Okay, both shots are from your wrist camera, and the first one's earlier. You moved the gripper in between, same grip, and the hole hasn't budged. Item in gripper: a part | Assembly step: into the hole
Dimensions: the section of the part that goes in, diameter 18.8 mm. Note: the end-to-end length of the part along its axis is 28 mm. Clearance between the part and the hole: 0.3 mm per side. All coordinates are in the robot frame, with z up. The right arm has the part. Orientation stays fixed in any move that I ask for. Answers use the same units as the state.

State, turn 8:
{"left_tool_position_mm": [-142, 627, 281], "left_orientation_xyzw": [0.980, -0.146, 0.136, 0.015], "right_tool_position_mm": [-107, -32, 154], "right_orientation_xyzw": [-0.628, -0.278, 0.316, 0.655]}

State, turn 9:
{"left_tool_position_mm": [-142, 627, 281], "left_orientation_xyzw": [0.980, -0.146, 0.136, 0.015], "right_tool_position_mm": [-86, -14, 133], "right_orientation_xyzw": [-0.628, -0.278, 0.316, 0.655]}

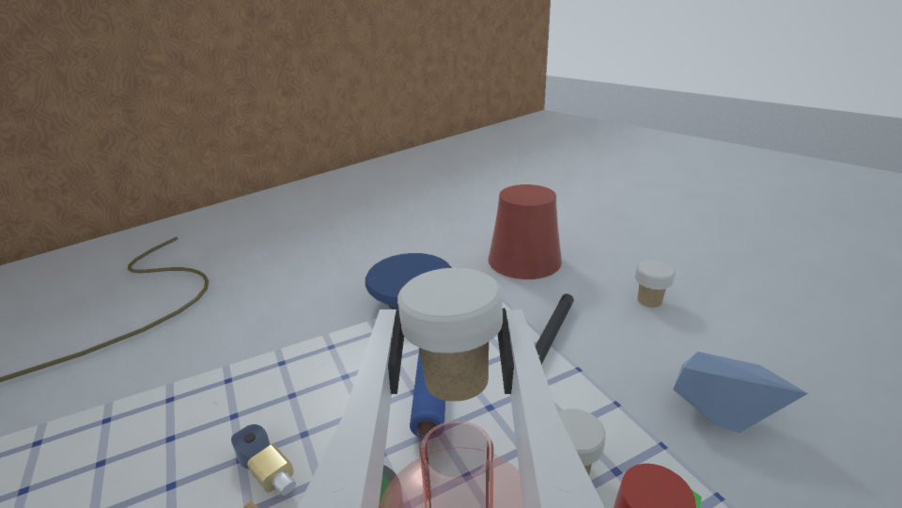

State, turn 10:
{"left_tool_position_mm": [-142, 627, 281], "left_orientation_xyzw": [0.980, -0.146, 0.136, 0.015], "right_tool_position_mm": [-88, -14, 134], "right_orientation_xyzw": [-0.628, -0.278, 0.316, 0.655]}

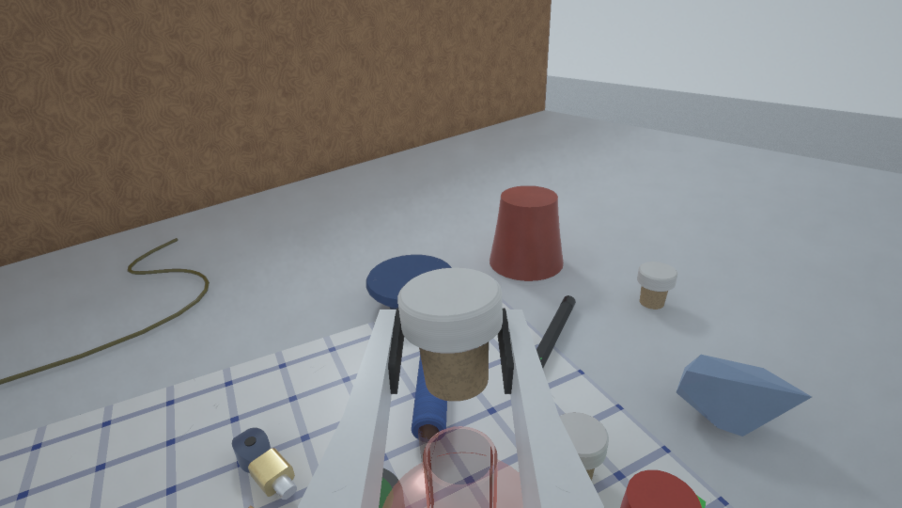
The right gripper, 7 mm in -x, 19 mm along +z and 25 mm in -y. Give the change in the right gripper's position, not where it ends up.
[-7, -25, 19]

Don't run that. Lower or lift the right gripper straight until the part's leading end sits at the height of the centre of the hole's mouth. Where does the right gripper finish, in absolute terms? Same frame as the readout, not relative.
[-88, -14, 108]

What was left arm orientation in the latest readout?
[0.980, -0.146, 0.136, 0.015]
